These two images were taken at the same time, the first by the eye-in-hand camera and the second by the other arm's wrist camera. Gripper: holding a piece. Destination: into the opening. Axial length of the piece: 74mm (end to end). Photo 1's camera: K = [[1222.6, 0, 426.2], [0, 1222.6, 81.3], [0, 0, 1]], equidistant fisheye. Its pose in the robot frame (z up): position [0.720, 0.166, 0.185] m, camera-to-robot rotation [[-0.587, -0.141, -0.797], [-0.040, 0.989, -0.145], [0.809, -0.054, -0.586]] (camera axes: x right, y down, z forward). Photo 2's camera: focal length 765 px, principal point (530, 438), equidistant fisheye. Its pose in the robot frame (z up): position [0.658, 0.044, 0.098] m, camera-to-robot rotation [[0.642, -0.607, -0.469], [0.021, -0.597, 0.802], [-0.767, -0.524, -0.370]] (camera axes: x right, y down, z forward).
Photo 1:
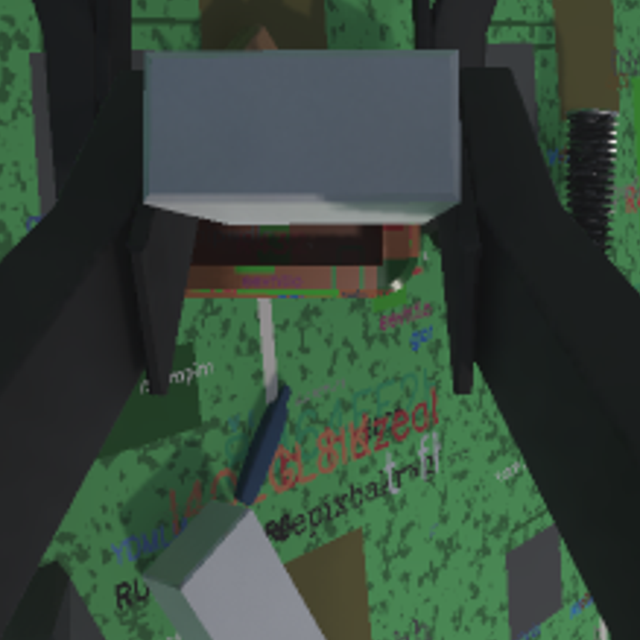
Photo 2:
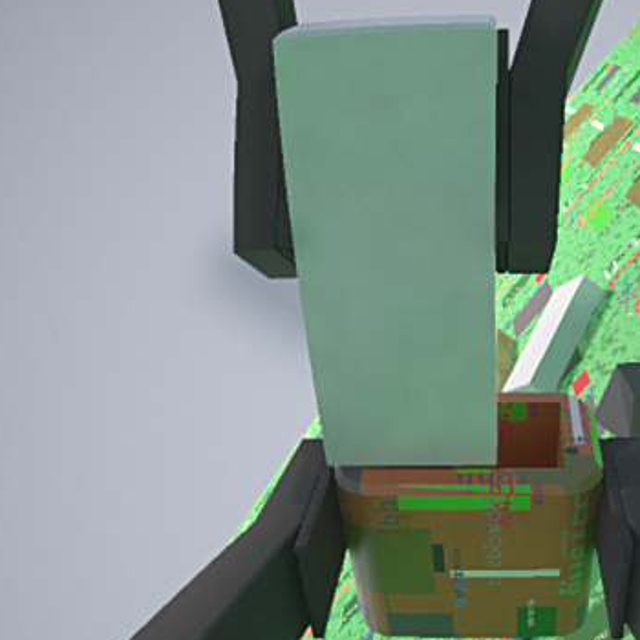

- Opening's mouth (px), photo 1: (264, 198)
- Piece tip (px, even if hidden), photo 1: (325, 177)
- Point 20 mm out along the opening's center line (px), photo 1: (252, 191)
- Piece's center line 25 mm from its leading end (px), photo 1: (319, 164)
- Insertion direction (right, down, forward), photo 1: [-0.05, 0.14, 0.99]
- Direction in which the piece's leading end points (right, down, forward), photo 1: [-0.05, 0.14, 0.99]
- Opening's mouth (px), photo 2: (467, 433)
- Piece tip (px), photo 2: (414, 443)
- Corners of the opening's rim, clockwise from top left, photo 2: (378, 403), (560, 402), (568, 468), (363, 468)
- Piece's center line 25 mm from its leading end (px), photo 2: (404, 322)
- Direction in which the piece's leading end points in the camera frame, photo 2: [-0.02, 0.80, 0.60]
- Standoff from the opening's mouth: 0.1 mm
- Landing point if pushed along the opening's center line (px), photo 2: (414, 444)
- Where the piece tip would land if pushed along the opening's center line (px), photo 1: (325, 177)

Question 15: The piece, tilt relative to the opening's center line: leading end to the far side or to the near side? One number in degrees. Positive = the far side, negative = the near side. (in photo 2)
0

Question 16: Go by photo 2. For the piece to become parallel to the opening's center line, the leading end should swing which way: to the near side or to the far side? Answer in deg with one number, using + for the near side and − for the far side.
0

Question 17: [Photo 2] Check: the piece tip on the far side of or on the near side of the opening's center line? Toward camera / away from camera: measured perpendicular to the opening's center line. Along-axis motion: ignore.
Near side

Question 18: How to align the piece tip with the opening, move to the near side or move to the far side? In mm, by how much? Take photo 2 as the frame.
2.3 mm to the far side

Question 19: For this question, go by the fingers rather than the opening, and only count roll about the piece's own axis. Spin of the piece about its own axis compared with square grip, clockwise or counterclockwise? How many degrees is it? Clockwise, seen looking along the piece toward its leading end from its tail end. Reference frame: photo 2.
0°

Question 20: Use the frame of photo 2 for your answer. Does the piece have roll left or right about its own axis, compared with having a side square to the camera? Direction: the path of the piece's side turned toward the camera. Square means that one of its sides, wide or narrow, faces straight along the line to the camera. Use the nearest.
Left

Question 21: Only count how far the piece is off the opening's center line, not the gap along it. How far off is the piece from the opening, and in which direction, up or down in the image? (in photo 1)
3.4 mm up

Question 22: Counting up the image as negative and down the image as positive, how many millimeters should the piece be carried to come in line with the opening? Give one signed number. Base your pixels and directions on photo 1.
+3.4 mm
